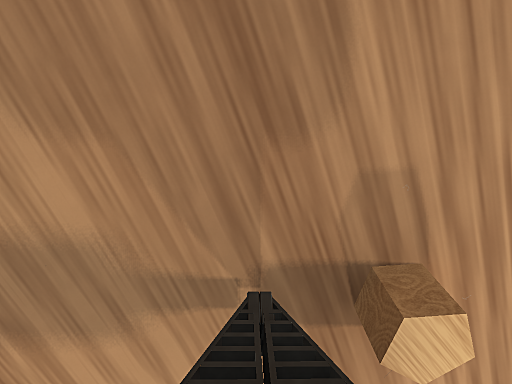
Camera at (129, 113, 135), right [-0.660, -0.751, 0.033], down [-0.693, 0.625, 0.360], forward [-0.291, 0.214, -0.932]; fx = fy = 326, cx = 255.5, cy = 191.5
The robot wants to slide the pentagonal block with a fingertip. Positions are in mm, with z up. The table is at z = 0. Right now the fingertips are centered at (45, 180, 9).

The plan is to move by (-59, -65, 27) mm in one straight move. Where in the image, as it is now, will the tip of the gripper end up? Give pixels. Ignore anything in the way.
(474, 348)

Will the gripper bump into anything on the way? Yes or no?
Yes

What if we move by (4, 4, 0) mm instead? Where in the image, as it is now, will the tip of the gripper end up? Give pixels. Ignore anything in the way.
(247, 305)
